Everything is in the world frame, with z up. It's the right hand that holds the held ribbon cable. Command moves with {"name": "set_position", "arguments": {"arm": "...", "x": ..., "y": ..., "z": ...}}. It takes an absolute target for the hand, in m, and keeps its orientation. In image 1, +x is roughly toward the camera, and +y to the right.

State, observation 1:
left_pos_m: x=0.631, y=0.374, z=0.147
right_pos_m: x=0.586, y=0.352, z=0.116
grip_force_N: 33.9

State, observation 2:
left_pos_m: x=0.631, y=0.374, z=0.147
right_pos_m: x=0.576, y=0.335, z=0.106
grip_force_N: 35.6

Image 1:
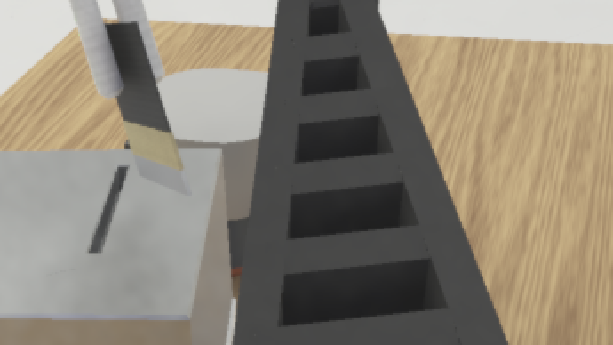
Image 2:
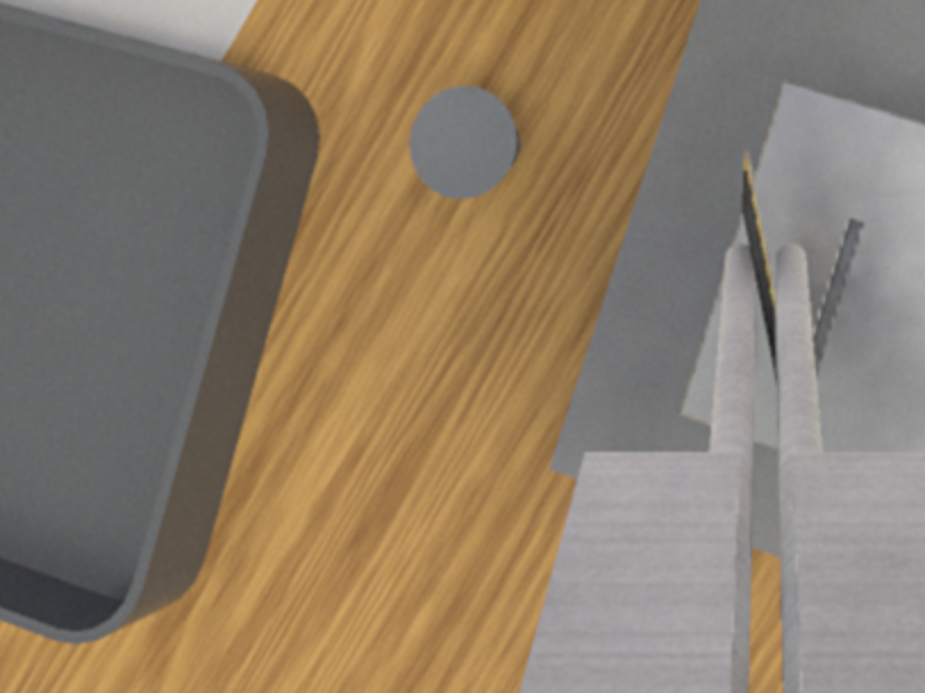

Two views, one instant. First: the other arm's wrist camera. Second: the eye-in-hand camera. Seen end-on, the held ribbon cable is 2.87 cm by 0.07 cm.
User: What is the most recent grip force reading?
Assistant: 35.6 N
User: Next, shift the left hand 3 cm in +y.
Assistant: {"name": "set_position", "arguments": {"arm": "left", "x": 0.631, "y": 0.404, "z": 0.147}}
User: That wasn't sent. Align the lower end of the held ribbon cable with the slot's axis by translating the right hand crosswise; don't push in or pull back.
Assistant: {"name": "set_position", "arguments": {"arm": "right", "x": 0.566, "y": 0.325, "z": 0.106}}
